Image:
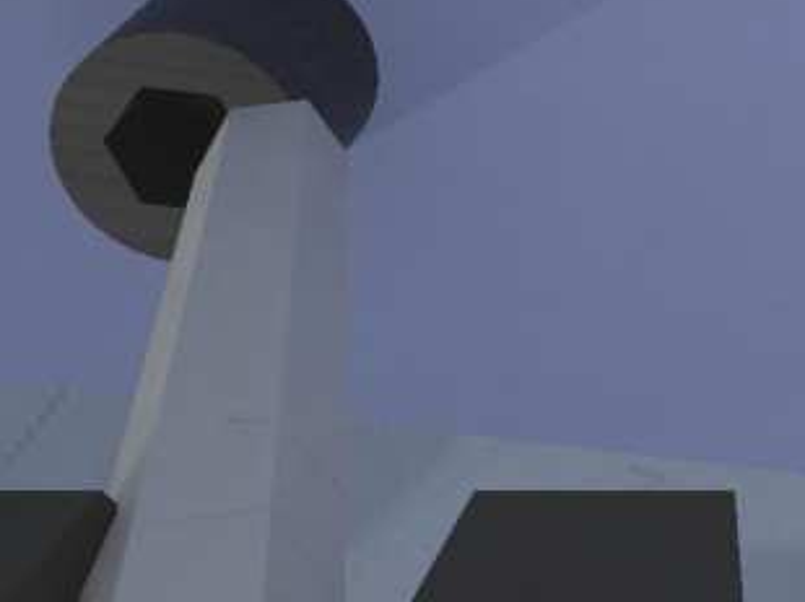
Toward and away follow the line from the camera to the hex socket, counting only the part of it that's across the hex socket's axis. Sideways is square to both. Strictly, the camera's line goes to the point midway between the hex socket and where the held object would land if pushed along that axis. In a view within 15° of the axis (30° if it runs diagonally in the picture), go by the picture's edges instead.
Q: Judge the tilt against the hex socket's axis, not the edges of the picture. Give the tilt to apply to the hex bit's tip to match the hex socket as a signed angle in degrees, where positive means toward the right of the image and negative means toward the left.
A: +6.0°
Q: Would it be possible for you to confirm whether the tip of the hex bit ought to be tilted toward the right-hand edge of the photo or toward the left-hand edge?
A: It ought to be tilted toward the right-hand edge.
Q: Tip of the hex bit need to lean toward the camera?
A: Yes
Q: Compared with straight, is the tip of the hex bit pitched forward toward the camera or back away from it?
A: The tip is pitched back away from the camera.
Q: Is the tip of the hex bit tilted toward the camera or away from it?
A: away
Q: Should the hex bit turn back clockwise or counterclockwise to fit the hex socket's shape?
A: clockwise
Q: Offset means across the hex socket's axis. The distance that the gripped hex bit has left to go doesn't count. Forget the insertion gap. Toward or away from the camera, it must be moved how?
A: Away from the camera
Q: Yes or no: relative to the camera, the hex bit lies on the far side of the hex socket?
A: No
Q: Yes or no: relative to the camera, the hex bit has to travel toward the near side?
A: No
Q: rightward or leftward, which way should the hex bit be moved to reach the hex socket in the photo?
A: leftward
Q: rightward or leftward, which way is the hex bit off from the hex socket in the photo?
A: rightward
